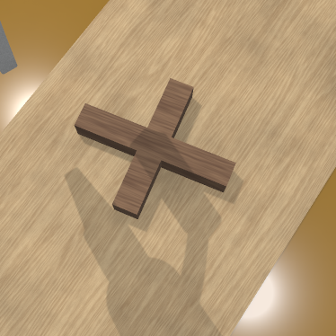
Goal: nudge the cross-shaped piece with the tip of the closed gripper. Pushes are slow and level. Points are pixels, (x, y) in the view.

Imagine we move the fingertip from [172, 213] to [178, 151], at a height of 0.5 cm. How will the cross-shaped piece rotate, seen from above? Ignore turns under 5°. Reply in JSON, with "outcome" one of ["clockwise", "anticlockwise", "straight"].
{"outcome": "anticlockwise"}
